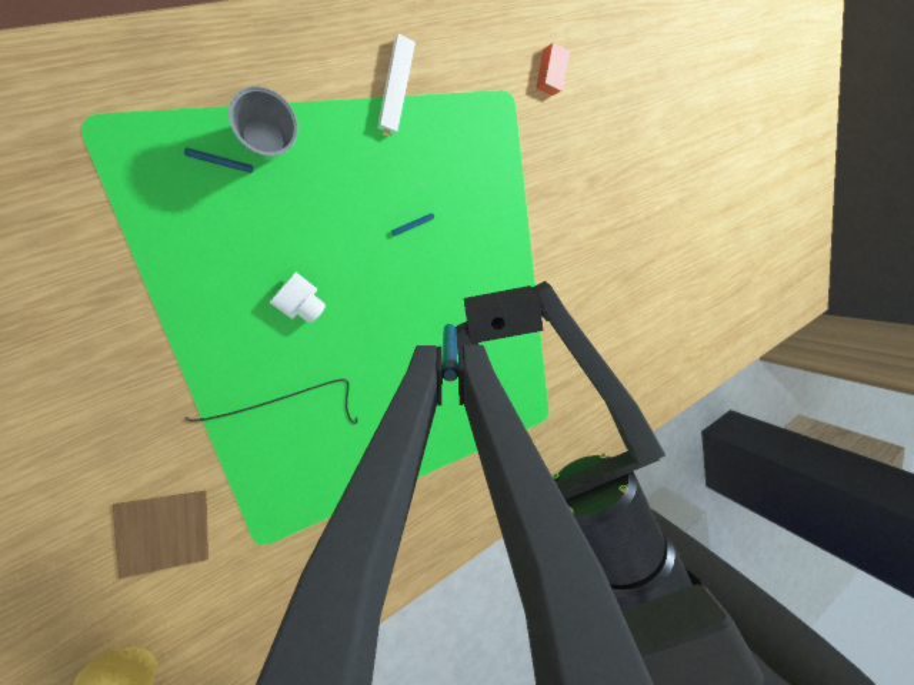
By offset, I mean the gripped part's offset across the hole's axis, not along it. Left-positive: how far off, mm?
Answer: 23.4 mm
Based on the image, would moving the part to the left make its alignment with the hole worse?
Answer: Yes
